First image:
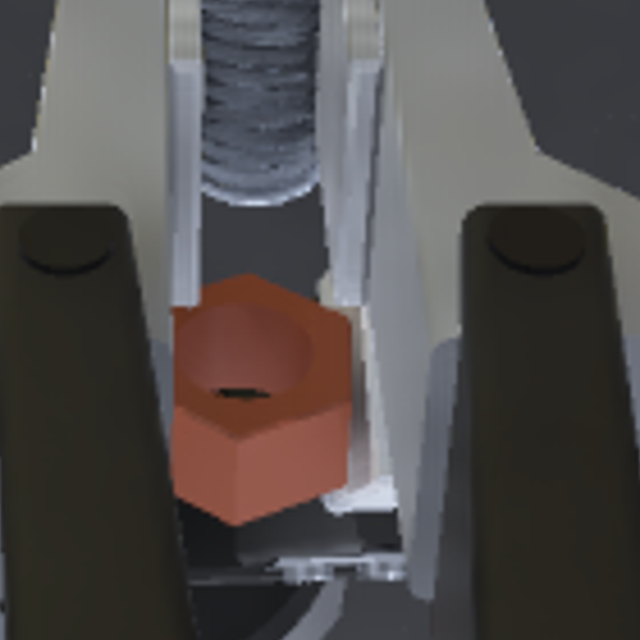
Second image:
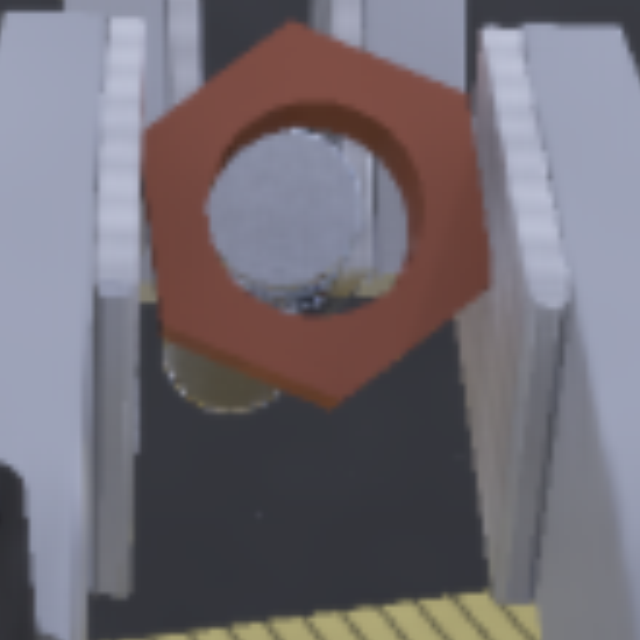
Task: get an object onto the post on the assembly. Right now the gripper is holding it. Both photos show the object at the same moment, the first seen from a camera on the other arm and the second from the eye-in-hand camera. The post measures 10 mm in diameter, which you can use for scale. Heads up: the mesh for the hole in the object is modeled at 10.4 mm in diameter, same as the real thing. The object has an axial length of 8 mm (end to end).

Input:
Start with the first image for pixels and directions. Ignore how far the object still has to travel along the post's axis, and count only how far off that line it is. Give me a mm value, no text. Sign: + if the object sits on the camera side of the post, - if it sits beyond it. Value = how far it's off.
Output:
-3.7
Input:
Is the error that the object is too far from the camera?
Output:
Yes
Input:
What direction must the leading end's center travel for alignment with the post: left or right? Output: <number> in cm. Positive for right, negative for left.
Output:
0.01
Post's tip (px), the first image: (252,164)
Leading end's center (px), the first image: (243,350)
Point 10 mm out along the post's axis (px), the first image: (247,279)
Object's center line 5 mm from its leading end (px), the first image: (241,400)
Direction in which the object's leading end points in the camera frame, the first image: [0.00, -0.87, -0.50]
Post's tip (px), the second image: (281,207)
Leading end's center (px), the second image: (305,229)
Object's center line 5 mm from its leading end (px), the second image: (311,217)
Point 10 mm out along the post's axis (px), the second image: (290,183)
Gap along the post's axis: 1.98 cm
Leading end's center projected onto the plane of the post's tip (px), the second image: (286,271)
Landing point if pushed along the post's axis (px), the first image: (251,131)
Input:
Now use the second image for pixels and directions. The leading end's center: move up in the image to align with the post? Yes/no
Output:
Yes
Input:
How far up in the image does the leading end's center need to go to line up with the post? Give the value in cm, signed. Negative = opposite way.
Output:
0.37
